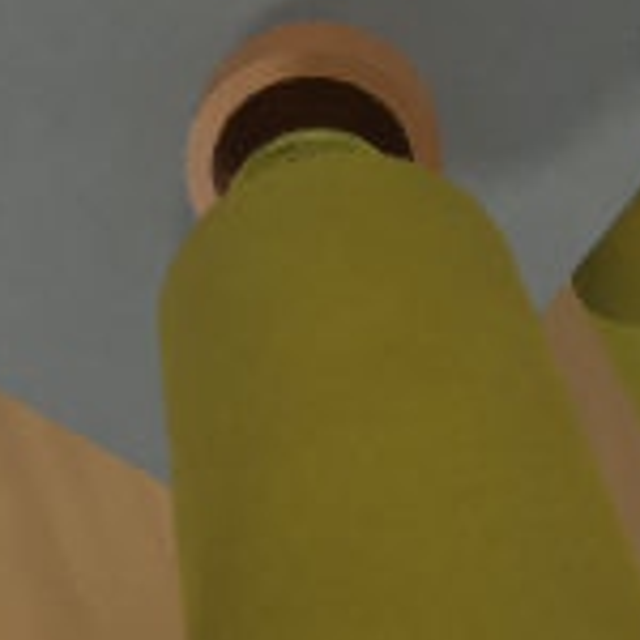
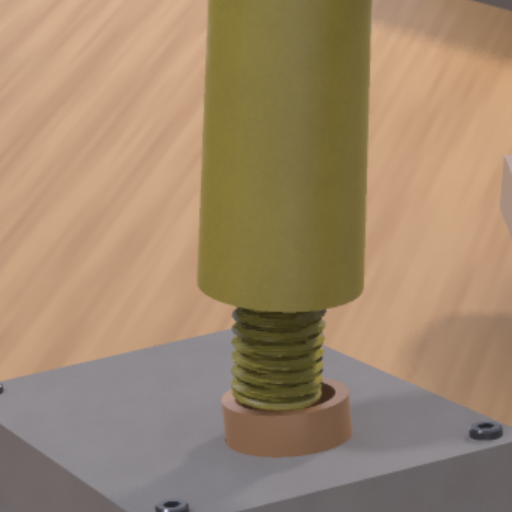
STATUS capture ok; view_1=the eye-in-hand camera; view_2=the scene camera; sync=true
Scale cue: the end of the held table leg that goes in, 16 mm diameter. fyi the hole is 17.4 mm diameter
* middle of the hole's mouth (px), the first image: (313, 171)
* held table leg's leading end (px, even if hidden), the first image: (313, 210)
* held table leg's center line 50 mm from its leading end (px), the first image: (396, 544)
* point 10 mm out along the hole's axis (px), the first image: (308, 220)
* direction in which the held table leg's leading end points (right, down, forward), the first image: [-0.15, -0.40, 0.90]
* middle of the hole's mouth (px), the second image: (284, 395)
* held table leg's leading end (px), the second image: (276, 394)
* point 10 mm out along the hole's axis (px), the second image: (279, 340)
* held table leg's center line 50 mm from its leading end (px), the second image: (285, 116)
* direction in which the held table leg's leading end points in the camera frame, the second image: [0.03, 0.95, 0.31]
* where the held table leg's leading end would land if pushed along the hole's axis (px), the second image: (276, 401)
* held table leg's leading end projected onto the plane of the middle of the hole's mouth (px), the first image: (314, 204)

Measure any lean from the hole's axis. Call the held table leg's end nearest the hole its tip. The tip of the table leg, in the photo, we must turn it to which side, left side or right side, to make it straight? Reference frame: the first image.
right

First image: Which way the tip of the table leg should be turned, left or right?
It should be turned to the right.

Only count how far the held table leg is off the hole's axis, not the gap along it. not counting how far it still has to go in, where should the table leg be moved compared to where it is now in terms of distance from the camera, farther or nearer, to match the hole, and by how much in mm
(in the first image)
nearer, 3.1 mm

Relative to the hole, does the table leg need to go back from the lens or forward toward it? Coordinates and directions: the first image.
Forward toward the lens, 3.1 mm.

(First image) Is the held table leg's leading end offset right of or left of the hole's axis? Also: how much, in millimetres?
right, 0.4 mm
